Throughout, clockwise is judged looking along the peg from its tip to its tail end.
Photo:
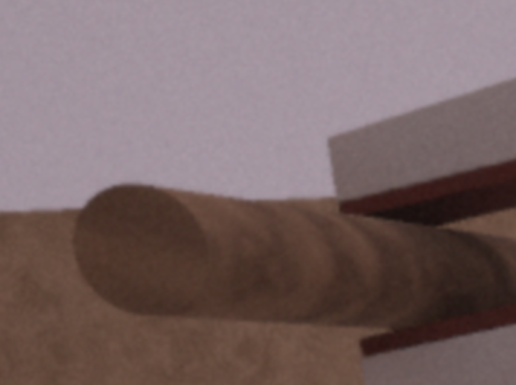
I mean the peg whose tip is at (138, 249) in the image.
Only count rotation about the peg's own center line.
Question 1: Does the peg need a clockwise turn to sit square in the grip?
no
